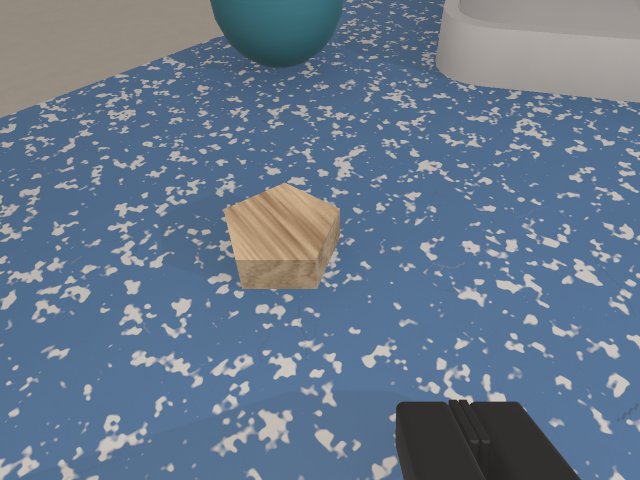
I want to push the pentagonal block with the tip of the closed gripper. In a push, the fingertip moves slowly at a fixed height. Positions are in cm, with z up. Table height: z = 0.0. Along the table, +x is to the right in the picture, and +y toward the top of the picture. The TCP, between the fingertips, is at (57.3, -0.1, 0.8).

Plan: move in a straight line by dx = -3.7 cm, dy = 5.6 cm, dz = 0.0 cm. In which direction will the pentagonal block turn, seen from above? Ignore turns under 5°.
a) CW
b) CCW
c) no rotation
c

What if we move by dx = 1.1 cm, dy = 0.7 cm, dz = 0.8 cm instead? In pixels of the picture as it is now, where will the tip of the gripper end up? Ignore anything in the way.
(509, 377)

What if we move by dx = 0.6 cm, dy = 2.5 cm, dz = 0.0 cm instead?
(460, 325)

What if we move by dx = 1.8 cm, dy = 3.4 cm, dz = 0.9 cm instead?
(507, 276)

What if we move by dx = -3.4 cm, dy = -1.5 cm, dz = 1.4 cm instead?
(296, 473)
